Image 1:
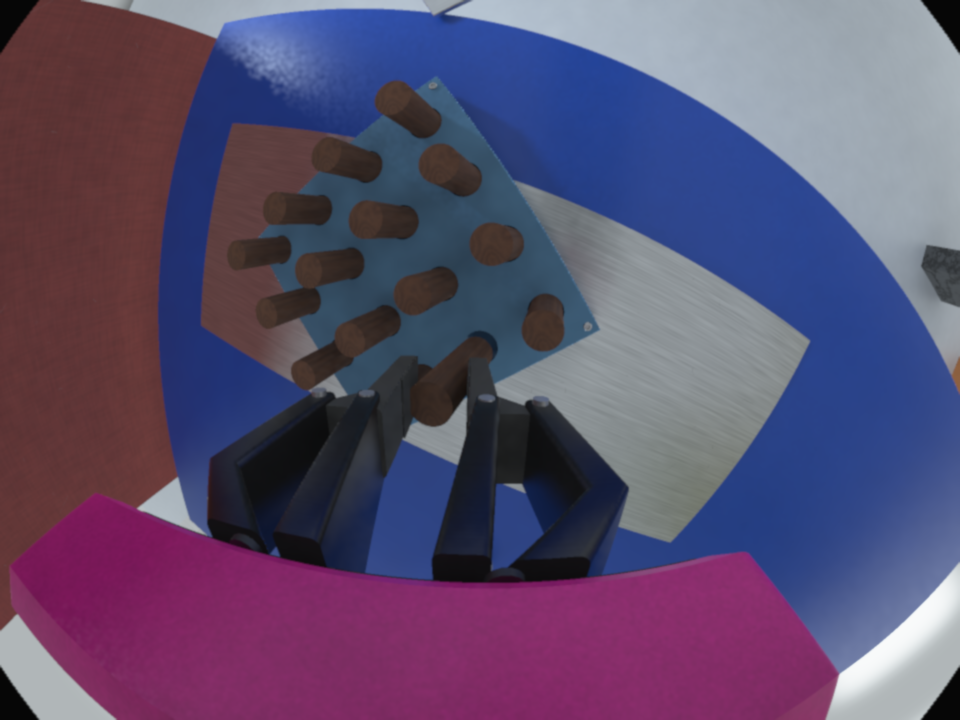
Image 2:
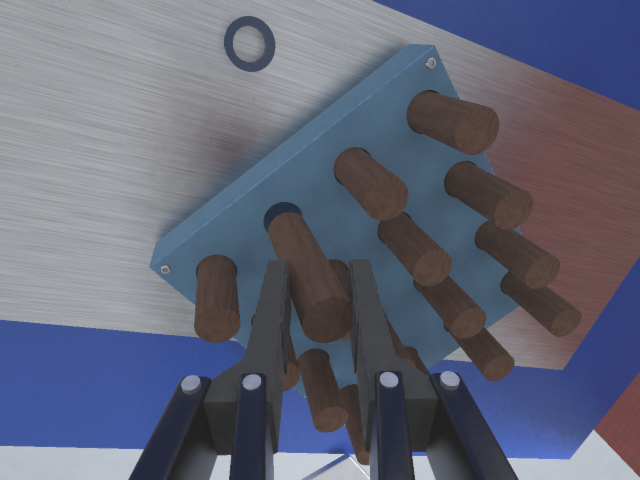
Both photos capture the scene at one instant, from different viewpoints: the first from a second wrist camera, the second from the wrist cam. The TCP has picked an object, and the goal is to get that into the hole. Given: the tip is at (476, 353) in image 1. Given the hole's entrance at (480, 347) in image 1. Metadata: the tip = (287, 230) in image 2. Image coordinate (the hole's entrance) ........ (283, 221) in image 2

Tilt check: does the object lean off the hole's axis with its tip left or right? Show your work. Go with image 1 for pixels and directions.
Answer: Tip at (476, 353)
50 mm back along its center line: (446, 385)
If it were straight, that would be at (450, 388)
The difference has a component of 4.5 px left
At about 2.23 px/mm, that's 4.5 / 2.23 = 2.0 mm
Its tail end leans asin(2.0 / 50) = 2° that way, so its tip points right
=> right
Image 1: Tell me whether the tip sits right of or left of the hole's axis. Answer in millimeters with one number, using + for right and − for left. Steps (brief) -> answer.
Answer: Tip at (476, 353), hole at (480, 347)
Gap along the axis ≈ 11.1 mm
Pushed straight in, it lands at (480, 347)
Its miss has a component of 0.4 px left
Scale that way ≈ 1.66 px/mm
Offset = 0.4 / 1.66 = 0.2 mm
=> -0.2
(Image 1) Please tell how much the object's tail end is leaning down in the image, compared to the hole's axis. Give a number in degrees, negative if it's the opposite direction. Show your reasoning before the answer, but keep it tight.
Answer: Tip at (476, 353)
50 mm back along its center line: (446, 385)
If it were straight, that would be at (450, 388)
The difference has a component of 2.2 px up in the image
At about 2.12 px/mm, that's 2.2 / 2.12 = 1.0 mm
Its tail end leans asin(1.0 / 50) = 1° that way, so its tip points down in the image
=> -1
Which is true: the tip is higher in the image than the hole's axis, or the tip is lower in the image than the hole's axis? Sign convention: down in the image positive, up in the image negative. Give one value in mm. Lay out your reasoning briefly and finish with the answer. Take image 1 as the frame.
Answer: Tip at (476, 353), hole at (480, 347)
Gap along the axis ≈ 11.1 mm
Pushed straight in, it lands at (480, 347)
Its miss has a component of 0.2 px up in the image
Scale that way ≈ 1.62 px/mm
Offset = 0.2 / 1.62 = 0.1 mm
=> -0.1
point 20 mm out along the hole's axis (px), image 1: (472, 358)
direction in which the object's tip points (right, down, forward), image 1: [0.25, -0.30, 0.92]
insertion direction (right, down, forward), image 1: [0.21, -0.32, 0.92]
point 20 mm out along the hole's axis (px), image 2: (290, 238)
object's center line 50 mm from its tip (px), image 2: (314, 287)
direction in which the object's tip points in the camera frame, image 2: [-0.27, -0.45, 0.85]
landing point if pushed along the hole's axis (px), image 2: (284, 221)
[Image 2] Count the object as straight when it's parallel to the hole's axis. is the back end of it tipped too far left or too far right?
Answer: right
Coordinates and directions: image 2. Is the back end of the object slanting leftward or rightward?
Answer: It slants rightward.
